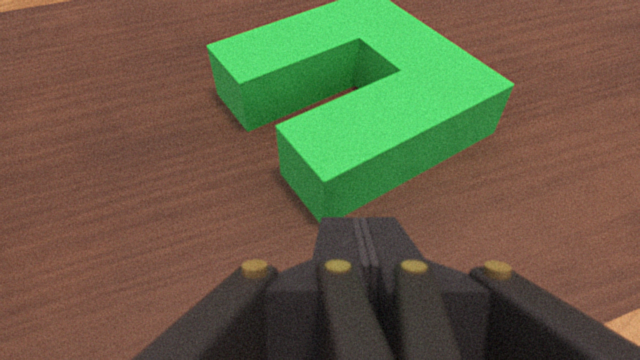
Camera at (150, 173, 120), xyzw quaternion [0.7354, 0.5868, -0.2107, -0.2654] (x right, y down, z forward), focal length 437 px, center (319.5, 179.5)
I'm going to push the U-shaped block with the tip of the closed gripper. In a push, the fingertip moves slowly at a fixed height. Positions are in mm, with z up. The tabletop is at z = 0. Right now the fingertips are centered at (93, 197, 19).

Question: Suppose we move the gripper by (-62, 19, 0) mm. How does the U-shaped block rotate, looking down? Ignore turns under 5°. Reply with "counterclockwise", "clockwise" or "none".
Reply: clockwise

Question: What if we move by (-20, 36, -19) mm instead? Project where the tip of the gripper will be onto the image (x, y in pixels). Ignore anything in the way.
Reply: (440, 205)

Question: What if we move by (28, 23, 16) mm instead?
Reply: (508, 302)
